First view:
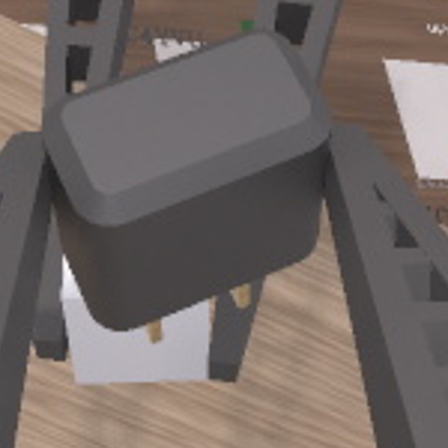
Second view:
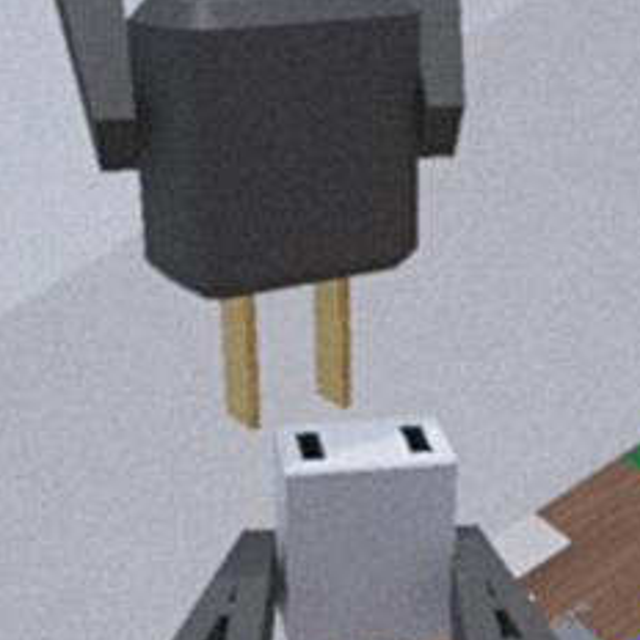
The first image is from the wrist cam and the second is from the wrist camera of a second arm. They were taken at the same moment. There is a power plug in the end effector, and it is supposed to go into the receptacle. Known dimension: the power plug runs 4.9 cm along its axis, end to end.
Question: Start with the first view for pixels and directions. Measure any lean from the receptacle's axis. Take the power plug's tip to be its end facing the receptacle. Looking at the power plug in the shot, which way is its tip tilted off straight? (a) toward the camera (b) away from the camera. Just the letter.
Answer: b
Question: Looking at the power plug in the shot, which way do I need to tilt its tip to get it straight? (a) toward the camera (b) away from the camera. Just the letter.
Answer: a
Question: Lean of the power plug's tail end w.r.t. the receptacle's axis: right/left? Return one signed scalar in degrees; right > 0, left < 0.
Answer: 0
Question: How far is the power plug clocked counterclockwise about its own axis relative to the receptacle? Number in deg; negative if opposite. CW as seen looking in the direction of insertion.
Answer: 22
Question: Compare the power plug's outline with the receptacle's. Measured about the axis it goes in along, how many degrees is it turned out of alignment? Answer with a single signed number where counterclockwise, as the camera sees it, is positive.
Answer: +22 degrees
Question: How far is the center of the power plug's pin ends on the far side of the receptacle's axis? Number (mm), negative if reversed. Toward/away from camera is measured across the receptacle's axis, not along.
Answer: -9
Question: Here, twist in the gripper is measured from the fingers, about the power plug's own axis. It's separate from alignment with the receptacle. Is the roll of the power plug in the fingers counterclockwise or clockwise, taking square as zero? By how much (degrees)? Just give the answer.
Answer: 22° counterclockwise
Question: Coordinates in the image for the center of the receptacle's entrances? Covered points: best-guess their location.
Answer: (134, 256)
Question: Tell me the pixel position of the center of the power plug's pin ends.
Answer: (191, 306)
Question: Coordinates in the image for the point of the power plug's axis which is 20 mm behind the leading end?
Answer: (189, 237)
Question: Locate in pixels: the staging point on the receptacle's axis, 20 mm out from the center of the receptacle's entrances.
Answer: (127, 174)
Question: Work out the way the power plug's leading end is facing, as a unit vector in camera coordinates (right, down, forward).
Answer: [-0.01, 0.56, 0.83]
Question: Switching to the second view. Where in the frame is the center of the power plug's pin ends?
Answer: (289, 412)
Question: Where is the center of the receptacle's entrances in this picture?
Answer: (363, 442)
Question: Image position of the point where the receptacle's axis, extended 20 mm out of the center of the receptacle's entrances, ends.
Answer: (365, 283)
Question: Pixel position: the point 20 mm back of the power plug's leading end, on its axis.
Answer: (283, 253)
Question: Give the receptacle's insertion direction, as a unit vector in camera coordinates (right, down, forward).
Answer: [-0.02, 0.89, 0.47]
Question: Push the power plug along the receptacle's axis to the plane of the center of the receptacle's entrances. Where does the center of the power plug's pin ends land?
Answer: (289, 416)
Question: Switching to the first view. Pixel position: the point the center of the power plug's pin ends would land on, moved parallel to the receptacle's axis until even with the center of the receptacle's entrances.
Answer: (191, 308)
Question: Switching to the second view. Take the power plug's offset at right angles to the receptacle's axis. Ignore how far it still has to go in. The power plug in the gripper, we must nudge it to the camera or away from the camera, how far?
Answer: To the camera, 7 mm.
